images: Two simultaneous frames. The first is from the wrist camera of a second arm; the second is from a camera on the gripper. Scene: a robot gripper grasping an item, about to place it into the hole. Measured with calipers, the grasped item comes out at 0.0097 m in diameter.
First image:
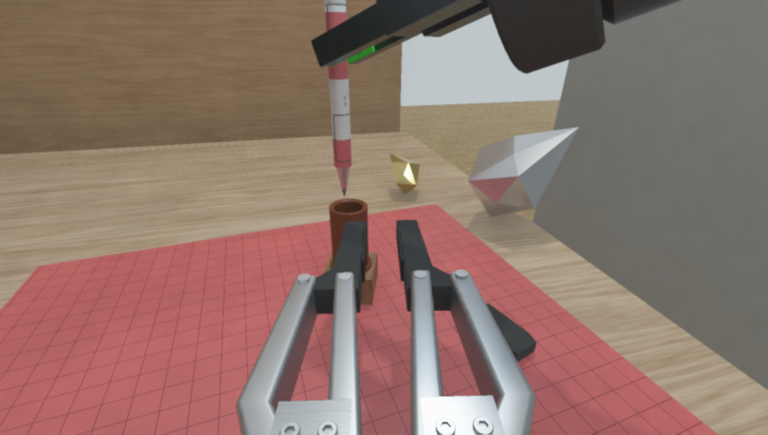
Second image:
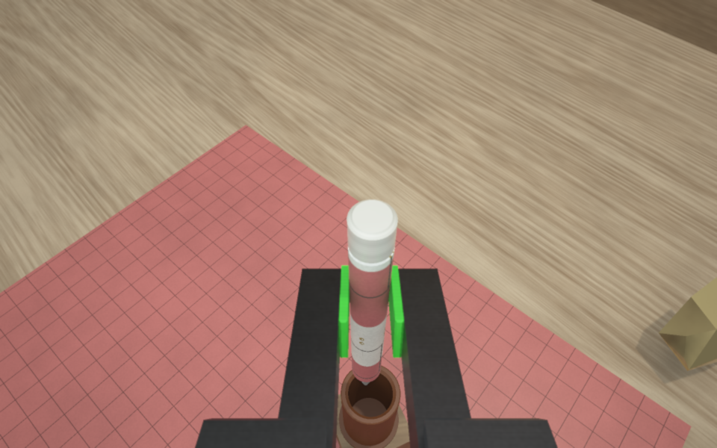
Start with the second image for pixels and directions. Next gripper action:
It's lined up and straight, so guide it straight in.
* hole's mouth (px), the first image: [348, 205]
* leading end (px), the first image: [344, 195]
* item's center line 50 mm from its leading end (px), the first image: [340, 105]
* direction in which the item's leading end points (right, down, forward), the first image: [0.00, 0.89, 0.46]
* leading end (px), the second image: [365, 384]
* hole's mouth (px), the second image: [370, 392]
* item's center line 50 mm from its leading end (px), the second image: [367, 330]
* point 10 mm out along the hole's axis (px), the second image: [371, 384]
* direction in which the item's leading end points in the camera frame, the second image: [0.00, 0.58, 0.81]
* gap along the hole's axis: 7.0 mm
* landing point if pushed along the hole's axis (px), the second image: [365, 389]
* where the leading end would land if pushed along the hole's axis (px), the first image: [345, 206]
